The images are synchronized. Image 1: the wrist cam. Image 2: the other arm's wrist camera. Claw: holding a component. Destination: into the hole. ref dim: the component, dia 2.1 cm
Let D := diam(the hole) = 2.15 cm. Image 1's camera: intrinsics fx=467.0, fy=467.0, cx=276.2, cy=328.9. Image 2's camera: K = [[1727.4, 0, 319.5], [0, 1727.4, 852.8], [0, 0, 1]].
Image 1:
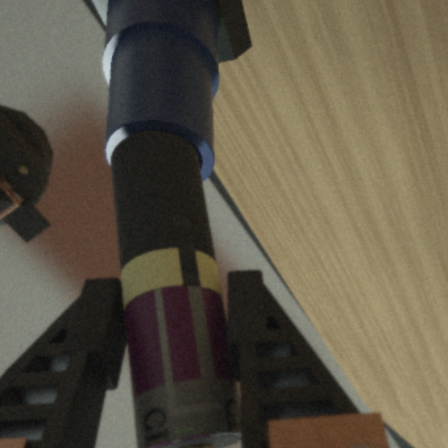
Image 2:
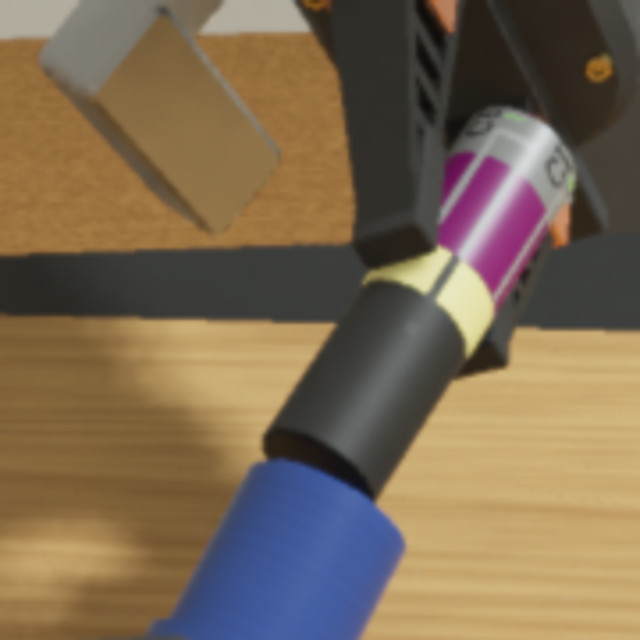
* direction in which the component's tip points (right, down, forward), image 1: [-0.20, -0.91, 0.35]
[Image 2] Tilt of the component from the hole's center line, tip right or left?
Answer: left
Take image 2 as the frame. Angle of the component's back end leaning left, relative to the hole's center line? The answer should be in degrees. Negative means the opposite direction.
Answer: -4.5
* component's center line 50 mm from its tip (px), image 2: [465, 243]
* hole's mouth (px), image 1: [161, 160]
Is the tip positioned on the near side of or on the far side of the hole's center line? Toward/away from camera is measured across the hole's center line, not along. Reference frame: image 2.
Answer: far side
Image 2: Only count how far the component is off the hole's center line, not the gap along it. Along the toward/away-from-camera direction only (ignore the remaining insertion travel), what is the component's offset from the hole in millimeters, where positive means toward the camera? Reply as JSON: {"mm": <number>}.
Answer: {"mm": -3.6}
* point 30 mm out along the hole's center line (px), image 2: [411, 349]
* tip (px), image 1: [155, 162]
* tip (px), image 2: [316, 474]
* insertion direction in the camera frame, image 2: [-0.45, 0.88, -0.16]
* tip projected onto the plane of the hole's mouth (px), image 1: [155, 144]
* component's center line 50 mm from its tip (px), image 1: [180, 351]
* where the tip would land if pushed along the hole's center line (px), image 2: [300, 503]
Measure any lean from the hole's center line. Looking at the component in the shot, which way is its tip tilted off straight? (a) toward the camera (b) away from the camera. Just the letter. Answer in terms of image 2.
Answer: a
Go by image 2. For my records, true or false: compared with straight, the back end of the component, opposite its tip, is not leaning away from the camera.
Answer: False
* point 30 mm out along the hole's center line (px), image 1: [159, 261]
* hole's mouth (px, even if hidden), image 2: [327, 509]
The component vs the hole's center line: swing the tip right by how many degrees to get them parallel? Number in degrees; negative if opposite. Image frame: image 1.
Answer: 7.0
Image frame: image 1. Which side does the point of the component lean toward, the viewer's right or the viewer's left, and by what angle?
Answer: The viewer's left, 7.0°
